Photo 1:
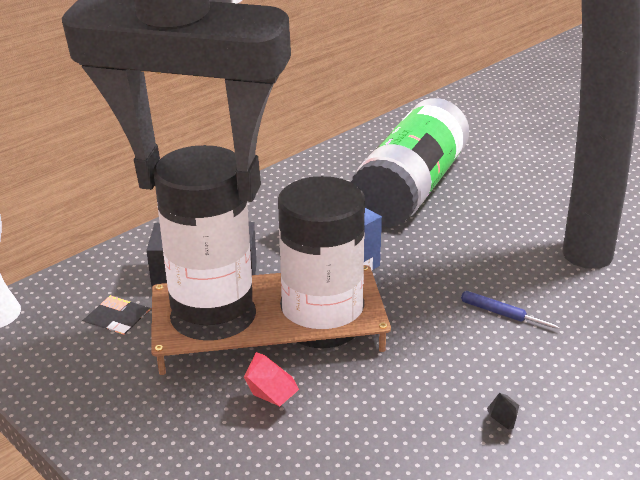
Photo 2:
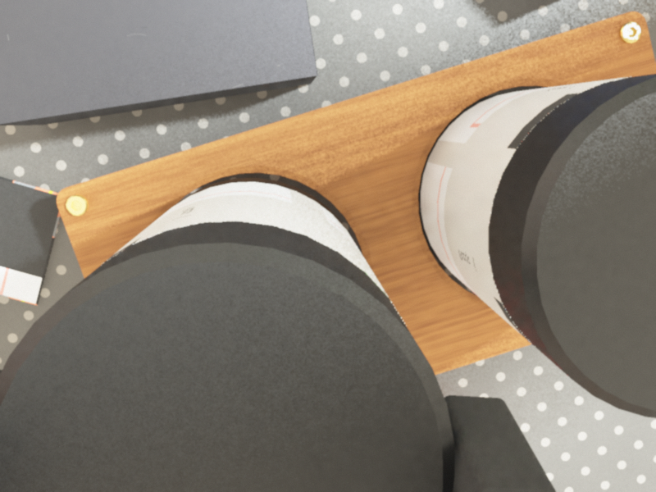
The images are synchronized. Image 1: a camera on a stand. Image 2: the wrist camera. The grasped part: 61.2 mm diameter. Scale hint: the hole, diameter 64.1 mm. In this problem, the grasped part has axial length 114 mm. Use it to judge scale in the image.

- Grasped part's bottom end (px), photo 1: (211, 300)
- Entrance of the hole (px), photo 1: (213, 311)
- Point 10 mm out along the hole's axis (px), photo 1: (212, 301)
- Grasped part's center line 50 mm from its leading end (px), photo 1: (206, 244)
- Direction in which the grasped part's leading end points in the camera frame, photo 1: [0.00, 0.83, 0.55]
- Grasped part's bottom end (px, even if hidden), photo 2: (251, 288)
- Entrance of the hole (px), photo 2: (255, 284)
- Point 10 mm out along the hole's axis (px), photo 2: (254, 292)
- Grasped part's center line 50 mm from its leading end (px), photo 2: (243, 340)
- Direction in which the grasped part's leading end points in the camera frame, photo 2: [-0.07, -0.16, 0.98]
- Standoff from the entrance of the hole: 9.5 mm
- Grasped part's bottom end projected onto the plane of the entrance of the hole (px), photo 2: (253, 281)
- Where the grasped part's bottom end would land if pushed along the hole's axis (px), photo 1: (212, 311)

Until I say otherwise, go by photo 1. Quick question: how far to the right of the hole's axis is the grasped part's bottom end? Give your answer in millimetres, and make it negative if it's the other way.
-0.4

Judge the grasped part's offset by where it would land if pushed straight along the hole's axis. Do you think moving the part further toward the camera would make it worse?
No

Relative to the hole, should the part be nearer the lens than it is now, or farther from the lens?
Nearer

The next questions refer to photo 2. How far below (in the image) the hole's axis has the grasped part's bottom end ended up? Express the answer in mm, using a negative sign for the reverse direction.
-0.9

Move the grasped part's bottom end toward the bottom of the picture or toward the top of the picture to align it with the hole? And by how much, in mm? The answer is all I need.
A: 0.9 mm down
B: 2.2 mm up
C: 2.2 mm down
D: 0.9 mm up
A
